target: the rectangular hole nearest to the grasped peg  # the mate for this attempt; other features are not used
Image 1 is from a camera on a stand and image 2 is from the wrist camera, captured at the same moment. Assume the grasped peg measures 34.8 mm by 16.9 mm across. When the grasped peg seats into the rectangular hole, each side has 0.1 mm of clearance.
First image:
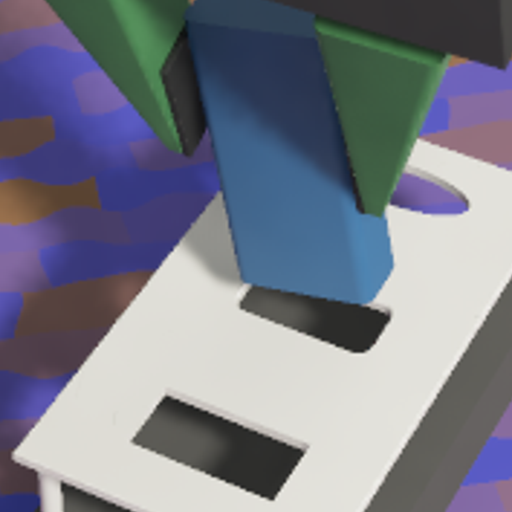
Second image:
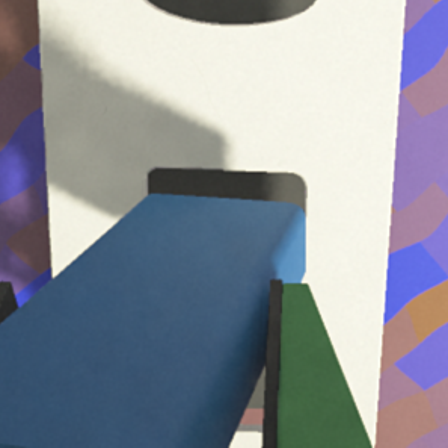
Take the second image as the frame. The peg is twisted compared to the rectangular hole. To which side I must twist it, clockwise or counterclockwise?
Clockwise
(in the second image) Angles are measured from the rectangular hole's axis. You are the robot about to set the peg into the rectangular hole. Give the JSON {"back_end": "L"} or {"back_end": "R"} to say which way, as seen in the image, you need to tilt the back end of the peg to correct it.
{"back_end": "R"}
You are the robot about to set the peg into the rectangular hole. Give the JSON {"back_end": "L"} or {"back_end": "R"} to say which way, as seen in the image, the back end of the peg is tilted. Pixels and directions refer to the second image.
{"back_end": "L"}
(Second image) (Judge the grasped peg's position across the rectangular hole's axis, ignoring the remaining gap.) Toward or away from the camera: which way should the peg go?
Toward the camera
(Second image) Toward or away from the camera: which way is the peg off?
Away from the camera
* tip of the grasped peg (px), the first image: x=316, y=271
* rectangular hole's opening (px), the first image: x=313, y=306
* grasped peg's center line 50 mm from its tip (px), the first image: x=284, y=98
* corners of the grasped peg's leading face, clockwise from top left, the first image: x=265, y=237, x=399, y=260, x=370, y=306, x=235, y=281
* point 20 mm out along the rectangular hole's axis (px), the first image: x=315, y=246
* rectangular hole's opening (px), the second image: x=224, y=207
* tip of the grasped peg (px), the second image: x=222, y=237
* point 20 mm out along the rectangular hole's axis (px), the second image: x=213, y=248
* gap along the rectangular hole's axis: 13.2 mm
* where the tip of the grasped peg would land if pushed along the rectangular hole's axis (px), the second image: x=229, y=211
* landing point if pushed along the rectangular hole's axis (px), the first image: x=315, y=310
